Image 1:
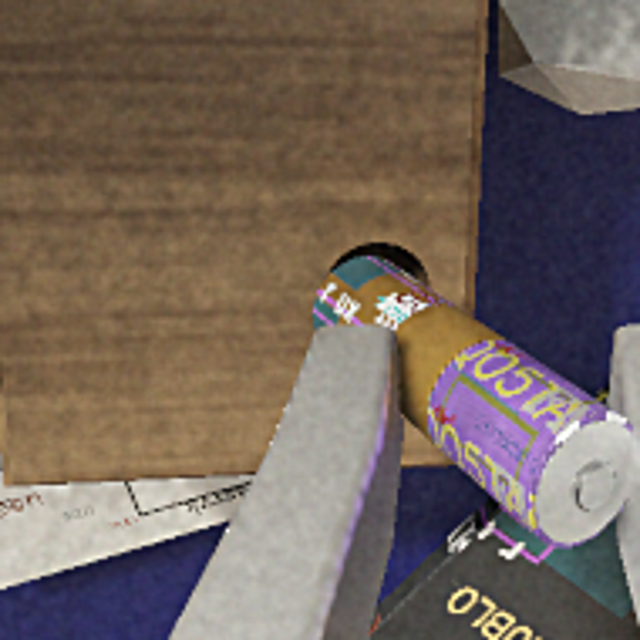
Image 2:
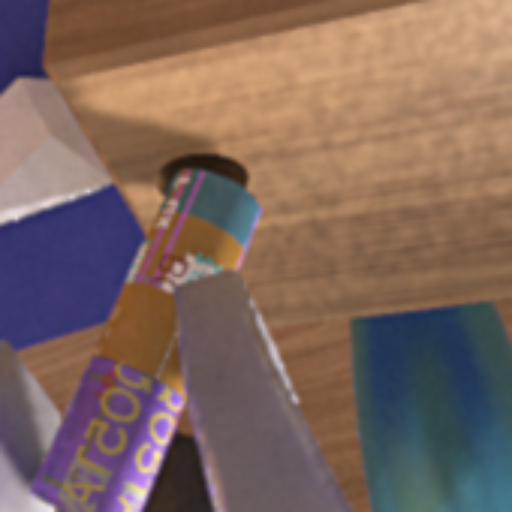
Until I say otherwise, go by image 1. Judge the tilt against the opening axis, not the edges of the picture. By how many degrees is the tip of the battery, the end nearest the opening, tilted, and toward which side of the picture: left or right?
26° to the left
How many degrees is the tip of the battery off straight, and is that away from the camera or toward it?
2°, away from the camera
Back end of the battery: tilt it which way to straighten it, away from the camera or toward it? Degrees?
Away from the camera, 2°
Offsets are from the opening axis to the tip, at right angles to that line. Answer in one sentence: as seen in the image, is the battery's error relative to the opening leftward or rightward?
Its error is leftward.
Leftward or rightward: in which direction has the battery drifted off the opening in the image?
Leftward
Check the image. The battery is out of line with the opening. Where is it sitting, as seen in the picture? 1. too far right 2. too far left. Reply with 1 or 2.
2
